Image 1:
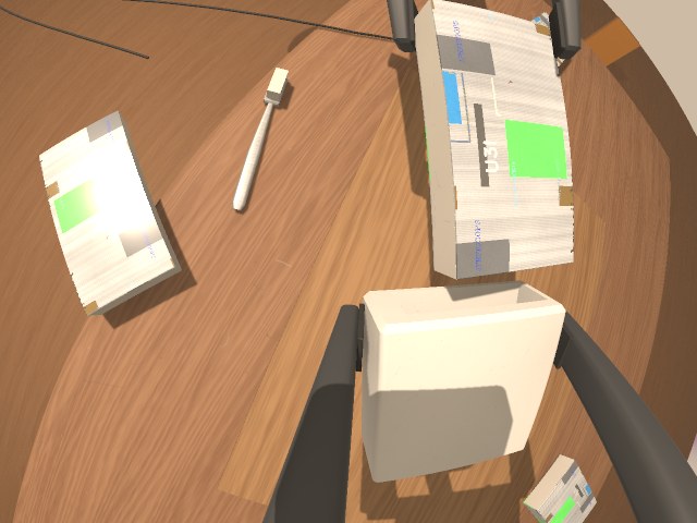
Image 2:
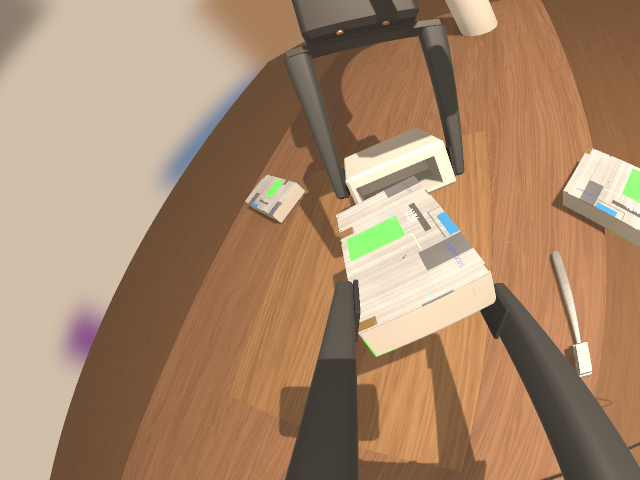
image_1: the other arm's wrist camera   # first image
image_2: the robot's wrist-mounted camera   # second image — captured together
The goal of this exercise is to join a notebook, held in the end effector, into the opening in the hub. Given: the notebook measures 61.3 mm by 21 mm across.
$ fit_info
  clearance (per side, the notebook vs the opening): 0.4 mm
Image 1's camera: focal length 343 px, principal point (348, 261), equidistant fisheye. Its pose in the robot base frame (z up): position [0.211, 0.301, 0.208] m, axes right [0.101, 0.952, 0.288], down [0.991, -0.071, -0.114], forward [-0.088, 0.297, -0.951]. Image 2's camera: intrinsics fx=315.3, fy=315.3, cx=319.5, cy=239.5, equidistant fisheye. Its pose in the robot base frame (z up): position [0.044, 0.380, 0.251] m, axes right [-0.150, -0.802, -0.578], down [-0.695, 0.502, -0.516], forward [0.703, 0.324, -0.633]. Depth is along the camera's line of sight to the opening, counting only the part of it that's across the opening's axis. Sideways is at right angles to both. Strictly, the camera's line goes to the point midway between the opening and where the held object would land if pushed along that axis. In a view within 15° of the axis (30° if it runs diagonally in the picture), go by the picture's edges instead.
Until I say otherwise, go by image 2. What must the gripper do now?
Swing the notebook's tail end 3° left and 7° towards the camera, pivoting on its tip. Twist it 3° clockwise, as seen from its tail end. Move the notebook 19.6 mm right and 4.9 mm towards the camera. Then slide it straight in.
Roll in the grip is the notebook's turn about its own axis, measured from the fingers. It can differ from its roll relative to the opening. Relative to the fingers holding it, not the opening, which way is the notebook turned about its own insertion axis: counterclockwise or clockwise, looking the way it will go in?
Counterclockwise
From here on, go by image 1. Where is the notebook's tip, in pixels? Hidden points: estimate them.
(507, 266)
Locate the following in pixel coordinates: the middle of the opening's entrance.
(472, 296)
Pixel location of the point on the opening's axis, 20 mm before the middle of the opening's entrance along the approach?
(477, 247)
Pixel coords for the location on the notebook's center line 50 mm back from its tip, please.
(503, 147)
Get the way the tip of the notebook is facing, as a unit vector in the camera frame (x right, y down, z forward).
[0.07, 0.98, 0.16]
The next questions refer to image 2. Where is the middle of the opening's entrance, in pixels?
(400, 185)
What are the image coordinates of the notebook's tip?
(380, 206)
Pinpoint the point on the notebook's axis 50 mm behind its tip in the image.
(398, 244)
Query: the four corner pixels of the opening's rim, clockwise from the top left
(355, 188), (434, 155), (443, 182), (367, 214)
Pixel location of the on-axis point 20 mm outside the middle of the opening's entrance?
(405, 193)
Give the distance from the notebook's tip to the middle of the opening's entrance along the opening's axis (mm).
9.8 mm
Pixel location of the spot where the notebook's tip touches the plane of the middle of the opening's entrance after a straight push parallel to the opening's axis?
(379, 202)
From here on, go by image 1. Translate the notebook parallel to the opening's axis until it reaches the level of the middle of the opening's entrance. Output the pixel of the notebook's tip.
(505, 288)
